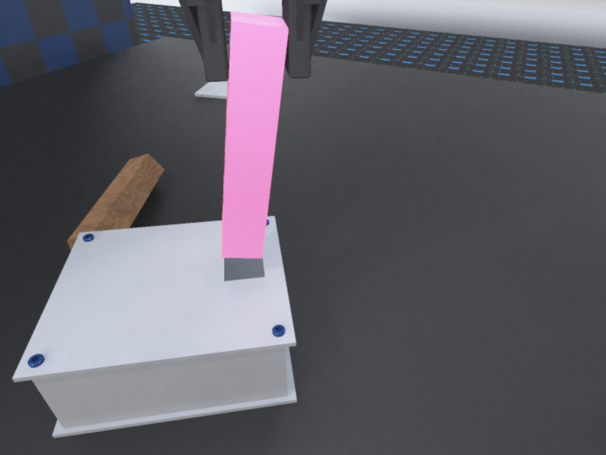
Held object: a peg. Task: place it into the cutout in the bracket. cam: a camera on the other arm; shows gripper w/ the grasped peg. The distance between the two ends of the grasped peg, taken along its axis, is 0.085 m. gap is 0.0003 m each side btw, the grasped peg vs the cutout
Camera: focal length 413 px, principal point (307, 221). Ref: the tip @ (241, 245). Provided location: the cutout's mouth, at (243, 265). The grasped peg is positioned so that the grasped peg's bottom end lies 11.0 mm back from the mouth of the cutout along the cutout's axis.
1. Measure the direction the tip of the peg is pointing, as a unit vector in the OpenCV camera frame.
[-0.15, 0.81, 0.56]
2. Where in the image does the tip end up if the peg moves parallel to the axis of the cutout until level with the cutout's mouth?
(243, 265)
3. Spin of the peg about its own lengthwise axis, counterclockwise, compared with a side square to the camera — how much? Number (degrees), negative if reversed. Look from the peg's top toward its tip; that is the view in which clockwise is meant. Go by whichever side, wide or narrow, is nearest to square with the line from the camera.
5
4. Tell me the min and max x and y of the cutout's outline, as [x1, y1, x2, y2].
[224, 251, 264, 281]
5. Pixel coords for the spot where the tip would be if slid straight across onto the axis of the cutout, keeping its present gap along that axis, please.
(241, 245)
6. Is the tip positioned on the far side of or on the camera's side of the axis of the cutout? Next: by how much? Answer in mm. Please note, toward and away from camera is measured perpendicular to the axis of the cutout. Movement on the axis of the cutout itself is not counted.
0 mm
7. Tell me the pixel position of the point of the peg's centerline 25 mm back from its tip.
(245, 193)
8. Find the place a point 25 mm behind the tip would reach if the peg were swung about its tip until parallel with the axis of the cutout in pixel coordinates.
(235, 193)
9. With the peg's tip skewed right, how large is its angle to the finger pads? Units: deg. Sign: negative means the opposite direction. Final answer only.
-8
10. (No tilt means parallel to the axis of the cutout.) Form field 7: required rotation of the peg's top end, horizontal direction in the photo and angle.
Left, 8°
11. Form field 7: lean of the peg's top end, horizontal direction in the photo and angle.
Right, 8°
